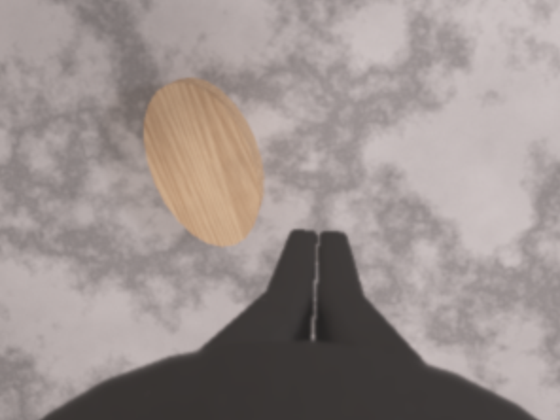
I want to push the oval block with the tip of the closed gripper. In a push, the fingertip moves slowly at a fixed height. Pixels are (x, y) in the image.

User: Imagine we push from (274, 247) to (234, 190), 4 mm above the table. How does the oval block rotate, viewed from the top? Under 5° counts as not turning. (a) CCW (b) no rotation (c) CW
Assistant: b
